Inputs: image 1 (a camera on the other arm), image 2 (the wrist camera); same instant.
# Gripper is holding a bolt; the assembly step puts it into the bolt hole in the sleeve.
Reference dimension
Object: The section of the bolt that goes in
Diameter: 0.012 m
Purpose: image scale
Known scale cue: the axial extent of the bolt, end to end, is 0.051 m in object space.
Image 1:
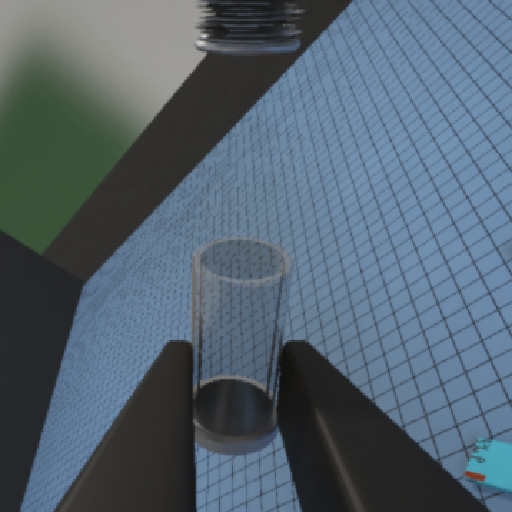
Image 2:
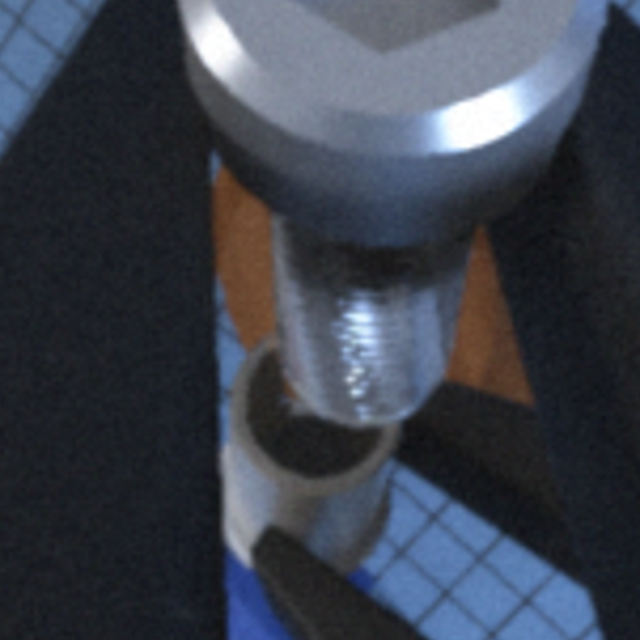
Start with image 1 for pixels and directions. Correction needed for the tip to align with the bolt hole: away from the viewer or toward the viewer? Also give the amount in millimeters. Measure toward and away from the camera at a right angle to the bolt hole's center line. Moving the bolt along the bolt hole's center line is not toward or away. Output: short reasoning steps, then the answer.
Image 1: tip at (246, 48), bolt hole at (242, 258)
Image 2: tip at (363, 343), bolt hole at (317, 404)
Let g be the gap along the axis, d the offset away from image 1's camera, and s the offset to the right in image 1
s ≈ -1.4 mm
In image 1 it looks 22.7 mm out along the axis: 0.88 g + 0.47 d = 22.7
In image 2 it looks 2.5 mm across the axis (right is positive): -0.83 d + 0.55 s = 2.5
Solving: g = 27.9 mm, d = -3.9 mm
Final answer: Away, 3.9 mm
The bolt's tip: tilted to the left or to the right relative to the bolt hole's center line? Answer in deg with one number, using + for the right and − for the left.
+1
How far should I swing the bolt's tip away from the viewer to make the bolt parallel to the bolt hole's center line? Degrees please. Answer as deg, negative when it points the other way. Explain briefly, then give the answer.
If it were straight, the bolt would be seen about 81° from end-on
It's seen about 84° from end-on
Its tail end leans 84 - 81 = 3° away from the viewer, so its tip points toward the viewer
Final answer: +3
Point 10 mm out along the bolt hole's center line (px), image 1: (247, 192)
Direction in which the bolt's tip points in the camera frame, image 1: [0.01, 0.83, 0.56]
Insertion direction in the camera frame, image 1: [0.00, 0.80, 0.60]
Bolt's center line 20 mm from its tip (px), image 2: (371, 229)
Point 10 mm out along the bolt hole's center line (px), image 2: (322, 368)
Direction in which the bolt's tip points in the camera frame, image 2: [0.05, 0.54, 0.84]
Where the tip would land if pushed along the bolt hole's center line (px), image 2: (340, 448)
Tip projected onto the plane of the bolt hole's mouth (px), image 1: (232, 271)
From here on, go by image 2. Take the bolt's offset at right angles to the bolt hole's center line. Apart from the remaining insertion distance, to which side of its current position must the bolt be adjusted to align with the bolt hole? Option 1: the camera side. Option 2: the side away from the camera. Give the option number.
2
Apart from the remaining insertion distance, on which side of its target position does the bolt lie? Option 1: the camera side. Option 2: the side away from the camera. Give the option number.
1
